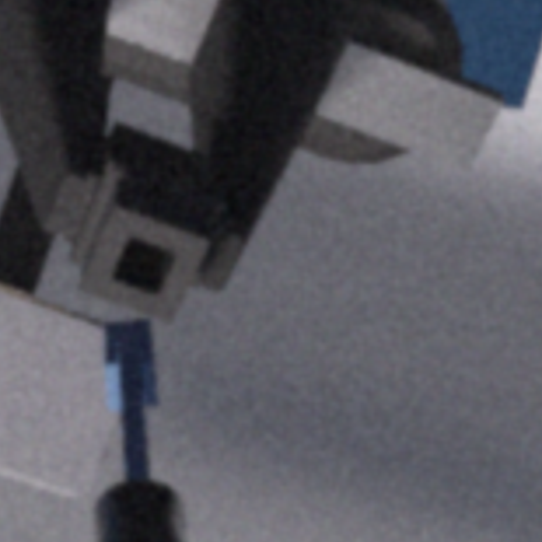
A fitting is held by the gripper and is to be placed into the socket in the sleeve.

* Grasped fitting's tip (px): x=128, y=340
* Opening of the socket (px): x=143, y=266
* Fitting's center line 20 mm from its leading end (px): x=134, y=429
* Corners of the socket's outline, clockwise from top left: x=129, y=236, x=177, y=253, x=158, y=296, x=110, y=279
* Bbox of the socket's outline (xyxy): [110, 236, 177, 296]
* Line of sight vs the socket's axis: 26°
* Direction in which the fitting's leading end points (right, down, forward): [-0.06, -0.45, 0.89]
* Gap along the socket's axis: 19.1 mm
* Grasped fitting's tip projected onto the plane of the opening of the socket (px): x=132, y=265
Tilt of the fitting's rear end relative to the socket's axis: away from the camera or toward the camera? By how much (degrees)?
2° toward
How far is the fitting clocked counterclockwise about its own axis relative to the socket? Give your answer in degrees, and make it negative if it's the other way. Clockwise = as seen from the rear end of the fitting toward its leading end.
26
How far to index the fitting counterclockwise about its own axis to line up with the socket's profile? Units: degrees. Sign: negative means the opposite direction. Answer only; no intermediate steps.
-26
